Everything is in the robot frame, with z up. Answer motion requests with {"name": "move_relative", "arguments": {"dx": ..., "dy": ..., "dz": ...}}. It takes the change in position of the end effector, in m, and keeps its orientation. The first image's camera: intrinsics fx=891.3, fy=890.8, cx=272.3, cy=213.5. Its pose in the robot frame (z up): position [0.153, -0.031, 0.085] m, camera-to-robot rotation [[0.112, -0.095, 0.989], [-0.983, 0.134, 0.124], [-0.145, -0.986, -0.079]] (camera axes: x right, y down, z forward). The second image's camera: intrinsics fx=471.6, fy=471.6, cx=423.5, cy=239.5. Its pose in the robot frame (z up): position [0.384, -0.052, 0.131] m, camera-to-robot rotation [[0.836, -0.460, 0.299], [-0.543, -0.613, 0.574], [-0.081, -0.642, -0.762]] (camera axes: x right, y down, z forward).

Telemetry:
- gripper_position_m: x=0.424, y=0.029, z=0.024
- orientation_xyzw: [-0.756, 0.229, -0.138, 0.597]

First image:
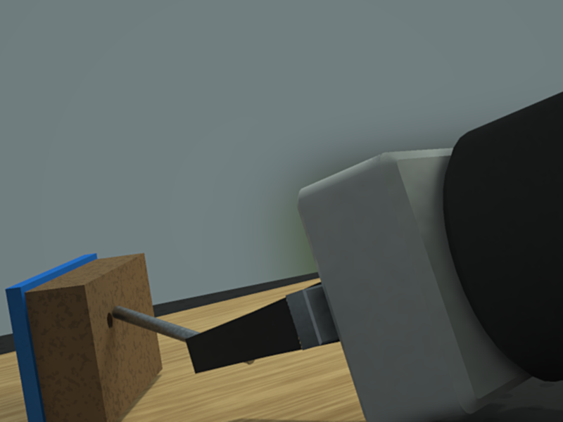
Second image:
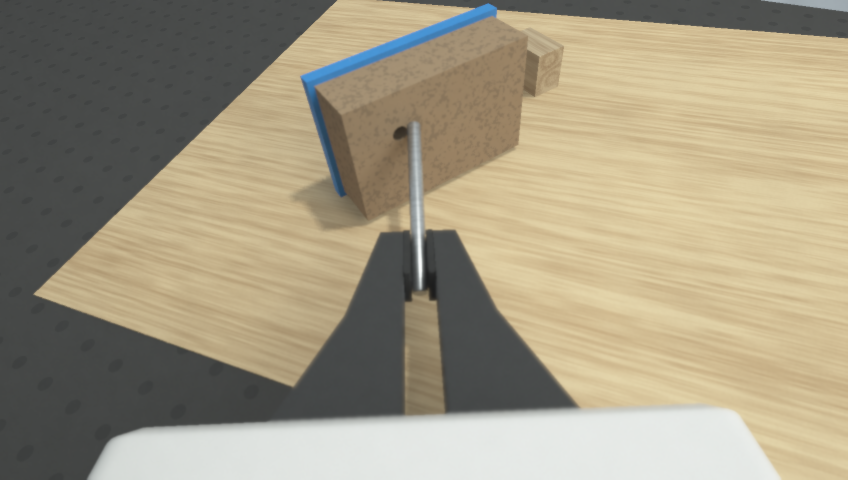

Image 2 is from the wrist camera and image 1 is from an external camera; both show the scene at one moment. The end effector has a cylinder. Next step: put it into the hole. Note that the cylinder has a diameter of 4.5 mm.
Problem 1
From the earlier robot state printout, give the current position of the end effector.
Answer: x=0.424, y=0.029, z=0.024
